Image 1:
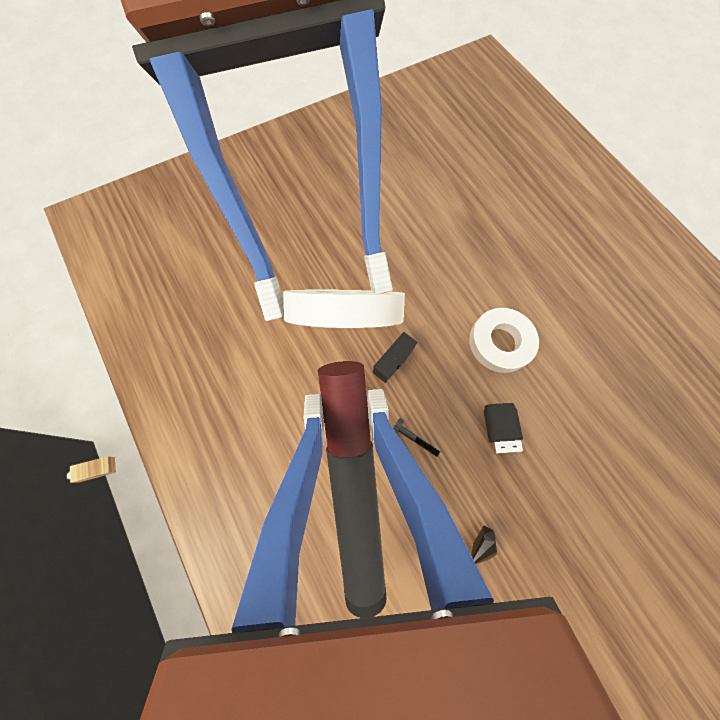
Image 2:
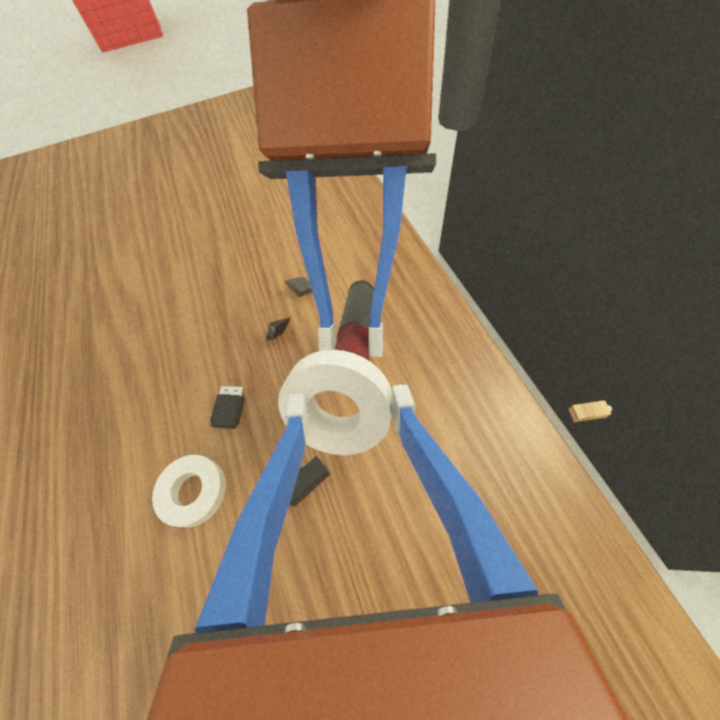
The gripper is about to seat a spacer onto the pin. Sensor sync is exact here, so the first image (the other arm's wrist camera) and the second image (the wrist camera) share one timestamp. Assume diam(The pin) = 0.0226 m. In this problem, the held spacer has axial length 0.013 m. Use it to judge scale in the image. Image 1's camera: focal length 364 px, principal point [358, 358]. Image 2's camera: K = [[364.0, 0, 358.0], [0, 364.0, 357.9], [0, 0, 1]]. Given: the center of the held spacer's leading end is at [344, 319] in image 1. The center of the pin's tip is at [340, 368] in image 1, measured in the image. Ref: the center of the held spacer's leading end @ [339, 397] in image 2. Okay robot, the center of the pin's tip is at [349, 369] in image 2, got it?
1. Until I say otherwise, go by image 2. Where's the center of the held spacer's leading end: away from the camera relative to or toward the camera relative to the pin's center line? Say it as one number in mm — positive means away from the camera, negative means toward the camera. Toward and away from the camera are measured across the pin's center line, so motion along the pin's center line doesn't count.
5
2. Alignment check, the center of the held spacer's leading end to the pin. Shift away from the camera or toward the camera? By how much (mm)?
Toward, 5 mm
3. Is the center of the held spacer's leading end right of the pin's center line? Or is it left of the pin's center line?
Left
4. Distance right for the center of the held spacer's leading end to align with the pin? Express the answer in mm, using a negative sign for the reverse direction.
3
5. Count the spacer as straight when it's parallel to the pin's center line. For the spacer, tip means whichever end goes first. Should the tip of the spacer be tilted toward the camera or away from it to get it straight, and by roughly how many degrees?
Away from the camera, 4°
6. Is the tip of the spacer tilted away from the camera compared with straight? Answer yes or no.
no
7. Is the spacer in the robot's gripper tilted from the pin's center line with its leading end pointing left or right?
Right
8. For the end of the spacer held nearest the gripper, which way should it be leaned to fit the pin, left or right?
right
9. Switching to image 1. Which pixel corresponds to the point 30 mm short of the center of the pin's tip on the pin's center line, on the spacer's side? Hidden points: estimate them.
[334, 306]
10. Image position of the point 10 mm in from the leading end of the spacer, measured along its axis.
[344, 298]
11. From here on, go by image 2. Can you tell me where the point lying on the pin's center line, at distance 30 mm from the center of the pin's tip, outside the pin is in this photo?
[345, 398]
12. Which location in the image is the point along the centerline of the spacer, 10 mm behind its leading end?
[334, 408]
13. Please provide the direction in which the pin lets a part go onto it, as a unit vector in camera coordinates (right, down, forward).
[0.05, -0.46, 0.89]
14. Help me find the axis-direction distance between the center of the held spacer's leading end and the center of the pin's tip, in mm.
23 mm
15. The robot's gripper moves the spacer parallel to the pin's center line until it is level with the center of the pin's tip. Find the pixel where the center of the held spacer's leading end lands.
[343, 375]
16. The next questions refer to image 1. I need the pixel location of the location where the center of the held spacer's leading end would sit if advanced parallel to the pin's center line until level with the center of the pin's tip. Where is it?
[348, 364]
